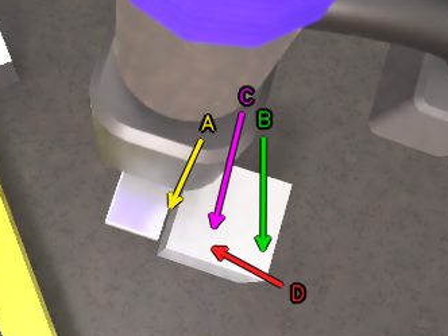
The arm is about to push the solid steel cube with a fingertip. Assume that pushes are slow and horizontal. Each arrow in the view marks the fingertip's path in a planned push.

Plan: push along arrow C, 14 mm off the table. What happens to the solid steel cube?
It slides along with almost no turn.
